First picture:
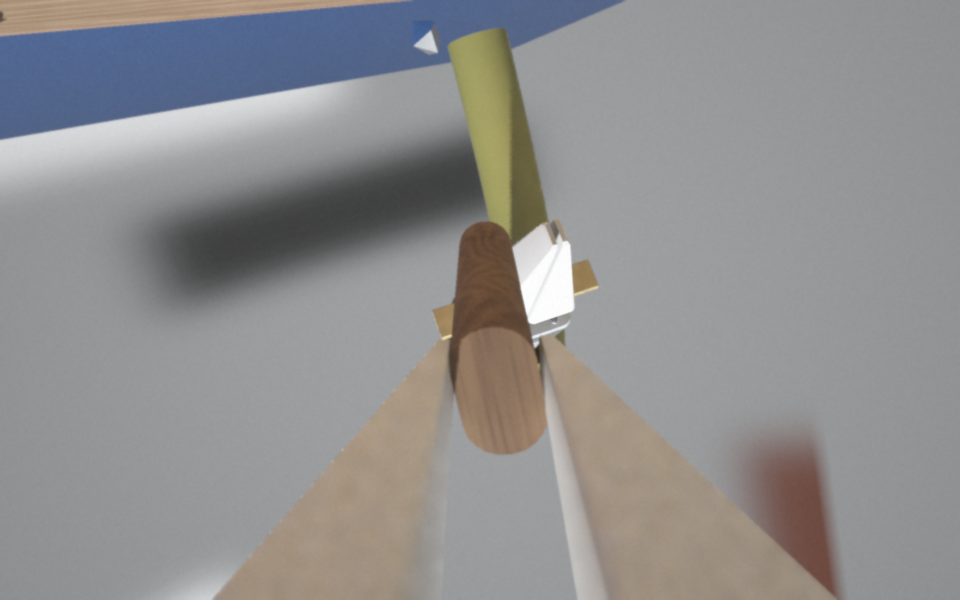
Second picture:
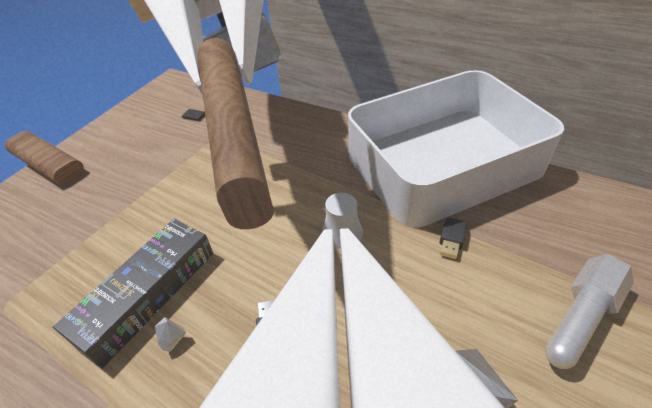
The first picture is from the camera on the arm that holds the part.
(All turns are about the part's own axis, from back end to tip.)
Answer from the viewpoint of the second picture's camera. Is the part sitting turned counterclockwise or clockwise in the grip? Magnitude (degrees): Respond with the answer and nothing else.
9° clockwise
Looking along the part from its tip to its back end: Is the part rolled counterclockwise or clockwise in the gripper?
clockwise
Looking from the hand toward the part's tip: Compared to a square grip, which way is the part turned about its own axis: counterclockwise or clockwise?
counterclockwise
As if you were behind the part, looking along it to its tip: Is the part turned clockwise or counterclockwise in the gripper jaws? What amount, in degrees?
9° counterclockwise
